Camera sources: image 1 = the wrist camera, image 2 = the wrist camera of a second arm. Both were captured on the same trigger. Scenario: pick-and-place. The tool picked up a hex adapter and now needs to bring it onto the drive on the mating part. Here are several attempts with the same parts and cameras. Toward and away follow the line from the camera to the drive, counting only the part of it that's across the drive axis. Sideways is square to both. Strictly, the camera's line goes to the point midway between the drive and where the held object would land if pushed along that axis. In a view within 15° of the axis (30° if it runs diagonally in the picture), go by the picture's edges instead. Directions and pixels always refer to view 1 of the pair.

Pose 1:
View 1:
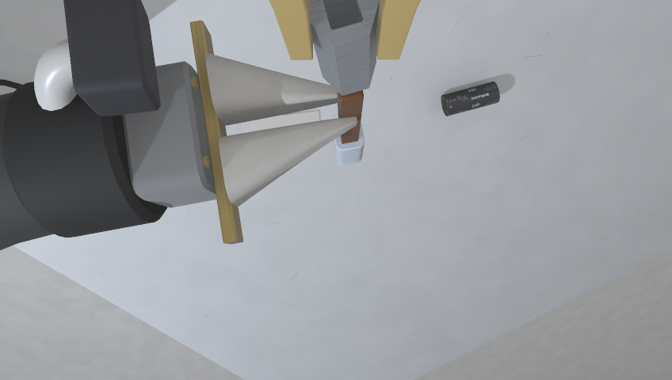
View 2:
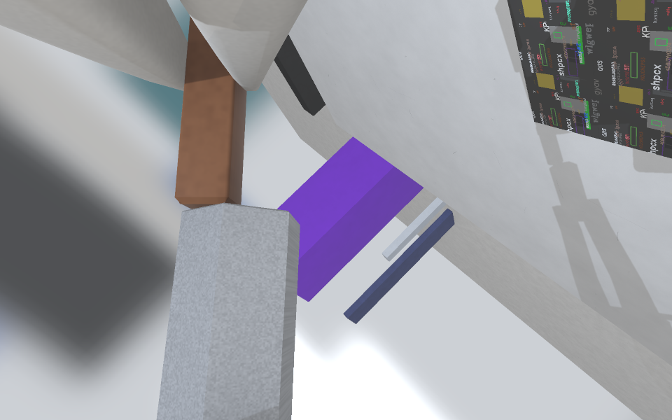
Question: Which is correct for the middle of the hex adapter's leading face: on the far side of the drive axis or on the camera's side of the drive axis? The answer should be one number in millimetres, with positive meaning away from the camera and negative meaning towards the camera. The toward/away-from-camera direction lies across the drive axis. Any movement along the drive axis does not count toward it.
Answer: 6.5
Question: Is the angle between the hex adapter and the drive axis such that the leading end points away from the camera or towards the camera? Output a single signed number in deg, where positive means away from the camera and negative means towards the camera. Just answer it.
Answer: 2
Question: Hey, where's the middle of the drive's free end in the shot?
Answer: x=350, y=87
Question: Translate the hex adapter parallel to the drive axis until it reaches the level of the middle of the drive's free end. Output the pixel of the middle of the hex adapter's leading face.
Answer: x=349, y=71

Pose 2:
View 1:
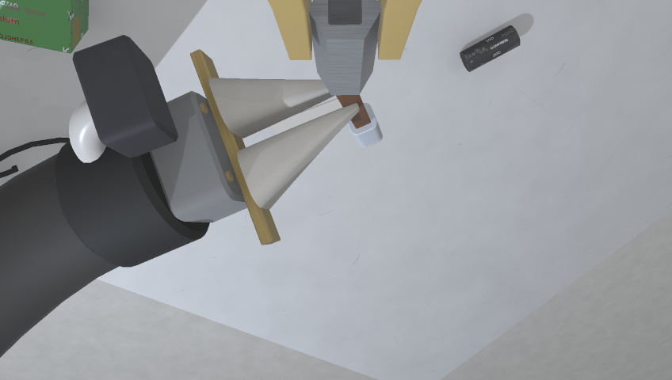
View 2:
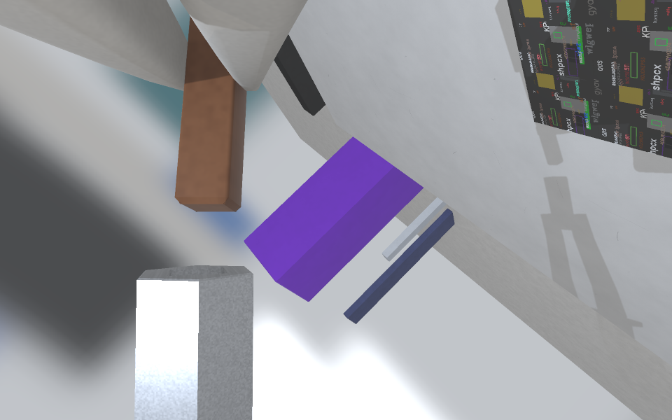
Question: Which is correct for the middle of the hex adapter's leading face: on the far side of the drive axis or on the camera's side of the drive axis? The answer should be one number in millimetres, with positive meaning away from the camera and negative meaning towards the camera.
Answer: -2.6
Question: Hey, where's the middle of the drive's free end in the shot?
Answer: x=340, y=78
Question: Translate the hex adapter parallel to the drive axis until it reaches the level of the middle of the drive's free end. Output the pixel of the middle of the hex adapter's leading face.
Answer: x=349, y=81
